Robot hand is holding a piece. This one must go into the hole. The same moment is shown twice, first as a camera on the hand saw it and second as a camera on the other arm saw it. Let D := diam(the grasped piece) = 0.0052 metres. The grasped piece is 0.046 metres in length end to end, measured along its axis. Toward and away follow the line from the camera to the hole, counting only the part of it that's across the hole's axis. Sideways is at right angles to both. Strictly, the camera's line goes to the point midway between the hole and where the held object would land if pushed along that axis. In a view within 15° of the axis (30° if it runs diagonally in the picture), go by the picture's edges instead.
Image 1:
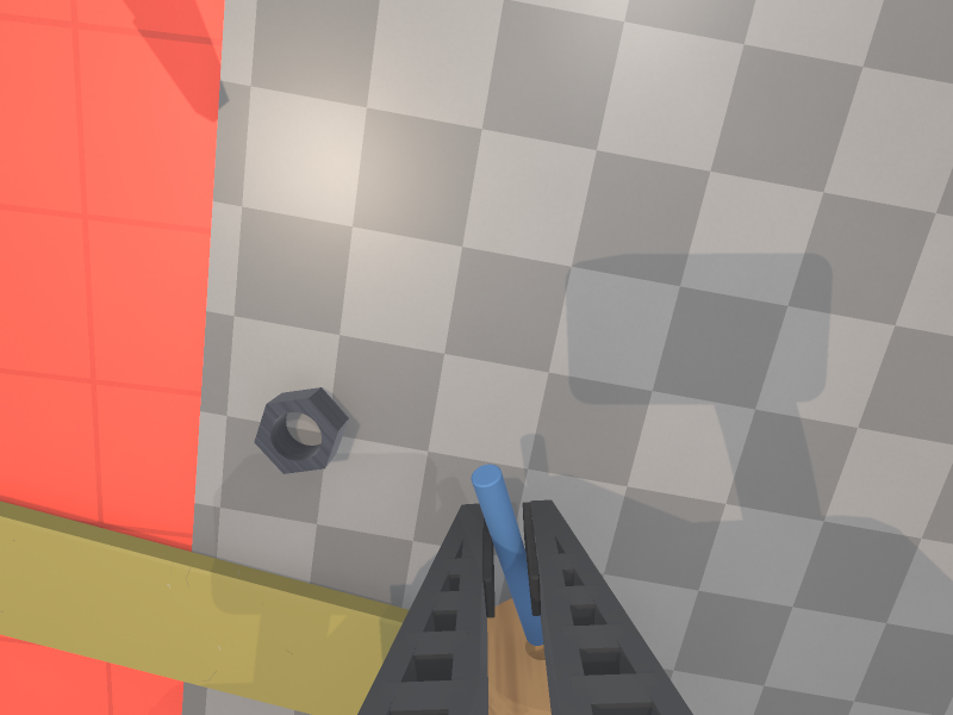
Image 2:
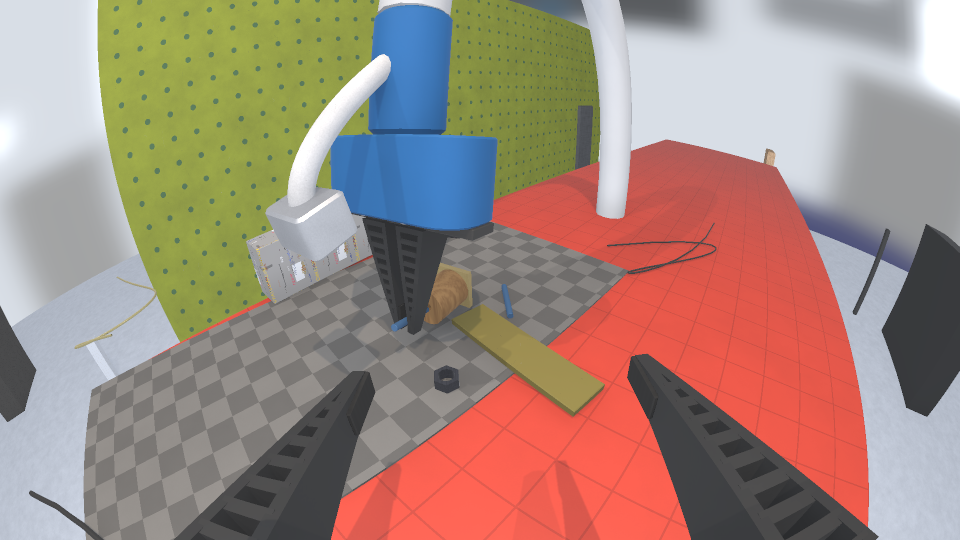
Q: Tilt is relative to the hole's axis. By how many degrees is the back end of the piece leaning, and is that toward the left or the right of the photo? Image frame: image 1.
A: 9.7°, toward the left.
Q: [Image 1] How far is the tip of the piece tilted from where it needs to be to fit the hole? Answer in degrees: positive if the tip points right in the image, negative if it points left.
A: +9.7°
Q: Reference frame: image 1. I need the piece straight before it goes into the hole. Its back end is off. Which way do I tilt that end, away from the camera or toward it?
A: Away from the camera.
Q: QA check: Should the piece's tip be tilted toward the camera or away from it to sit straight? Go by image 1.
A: The tip should be tilted 19.0° toward the camera.
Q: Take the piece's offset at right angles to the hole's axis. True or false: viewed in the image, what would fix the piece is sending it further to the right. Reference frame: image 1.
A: True
